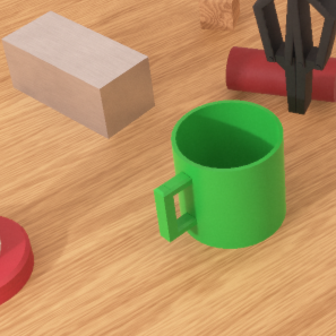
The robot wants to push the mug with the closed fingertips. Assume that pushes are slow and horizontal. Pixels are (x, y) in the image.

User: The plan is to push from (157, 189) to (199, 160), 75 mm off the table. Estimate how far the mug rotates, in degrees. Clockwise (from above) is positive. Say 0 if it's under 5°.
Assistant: 0
